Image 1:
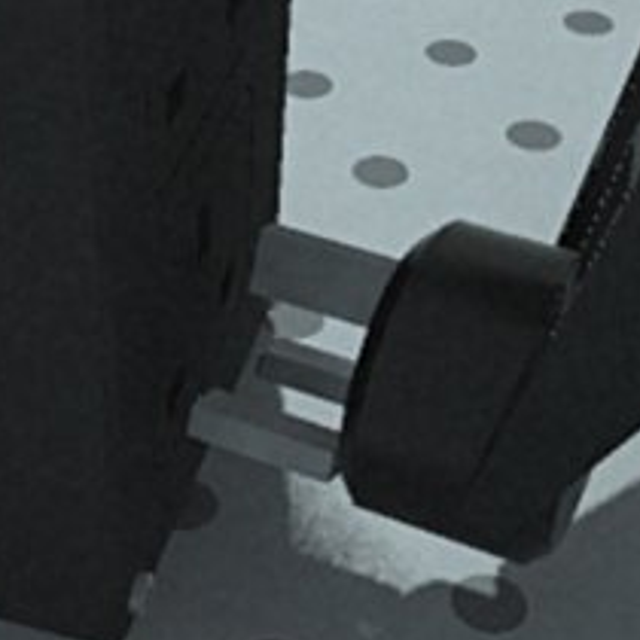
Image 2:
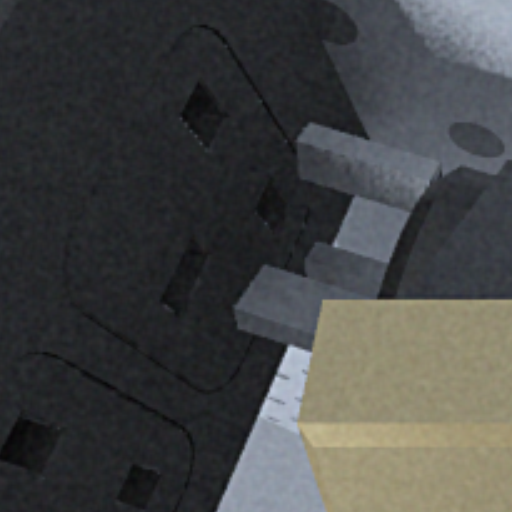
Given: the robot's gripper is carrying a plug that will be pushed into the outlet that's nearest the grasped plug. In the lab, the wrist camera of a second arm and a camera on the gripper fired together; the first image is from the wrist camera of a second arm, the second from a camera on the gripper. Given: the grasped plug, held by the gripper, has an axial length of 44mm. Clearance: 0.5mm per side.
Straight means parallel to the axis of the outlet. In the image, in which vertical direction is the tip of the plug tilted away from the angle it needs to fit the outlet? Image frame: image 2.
Up
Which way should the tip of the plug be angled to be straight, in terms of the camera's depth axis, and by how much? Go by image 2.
Away from the camera, 8°
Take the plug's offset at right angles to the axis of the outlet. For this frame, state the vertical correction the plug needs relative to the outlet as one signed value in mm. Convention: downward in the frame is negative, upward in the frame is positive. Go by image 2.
+1.7 mm
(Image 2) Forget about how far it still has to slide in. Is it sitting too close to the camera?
No
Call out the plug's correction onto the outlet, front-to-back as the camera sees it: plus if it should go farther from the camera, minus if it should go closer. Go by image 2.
-4.7 mm
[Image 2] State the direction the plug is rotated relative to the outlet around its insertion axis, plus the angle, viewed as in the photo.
clockwise, 20°
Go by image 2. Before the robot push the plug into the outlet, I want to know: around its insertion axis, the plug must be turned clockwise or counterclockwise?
Counterclockwise
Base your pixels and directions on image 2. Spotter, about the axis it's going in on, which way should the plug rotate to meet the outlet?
Counterclockwise
